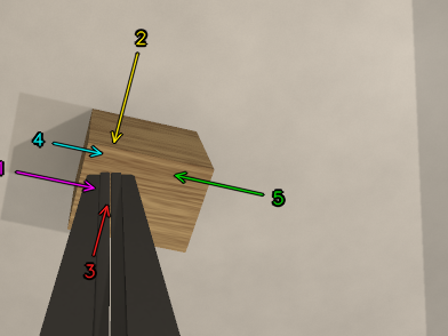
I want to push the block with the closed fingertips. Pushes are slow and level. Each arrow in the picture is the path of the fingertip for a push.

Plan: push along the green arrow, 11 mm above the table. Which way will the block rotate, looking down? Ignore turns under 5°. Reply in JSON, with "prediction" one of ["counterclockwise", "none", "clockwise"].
{"prediction": "none"}
